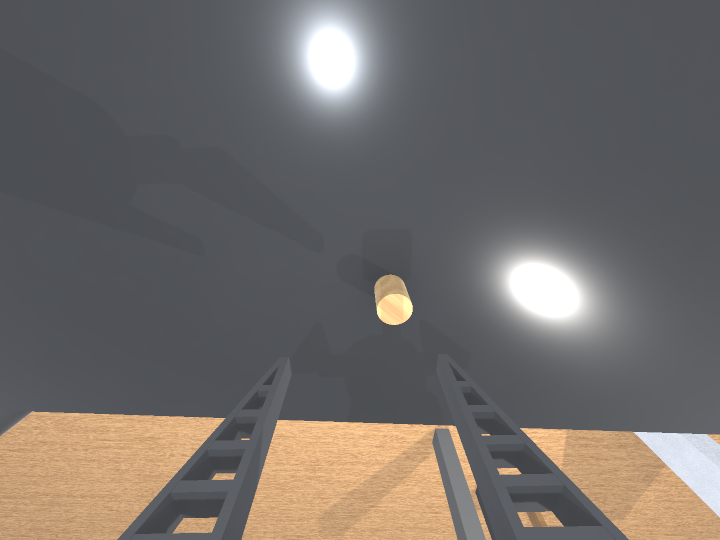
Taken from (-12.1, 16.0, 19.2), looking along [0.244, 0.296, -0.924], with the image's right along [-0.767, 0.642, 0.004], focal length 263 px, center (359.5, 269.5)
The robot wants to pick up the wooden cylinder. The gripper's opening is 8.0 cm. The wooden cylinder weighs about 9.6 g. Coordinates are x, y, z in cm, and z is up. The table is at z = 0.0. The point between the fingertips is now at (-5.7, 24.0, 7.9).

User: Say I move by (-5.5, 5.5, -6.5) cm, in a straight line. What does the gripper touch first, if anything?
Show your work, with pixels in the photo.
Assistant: Path of the gripper's tip: (363, 364) to (461, 311)
Height above the table: 7.9 cm to 1.5 cm
After 7.4 cm, a finger hits the wooden cylinder at (379, 317).
Answer: The wooden cylinder

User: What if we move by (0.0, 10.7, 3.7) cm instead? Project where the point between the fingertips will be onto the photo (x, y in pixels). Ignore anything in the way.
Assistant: (492, 534)

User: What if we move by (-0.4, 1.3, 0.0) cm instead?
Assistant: (383, 375)

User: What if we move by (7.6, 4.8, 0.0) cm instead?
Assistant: (322, 465)
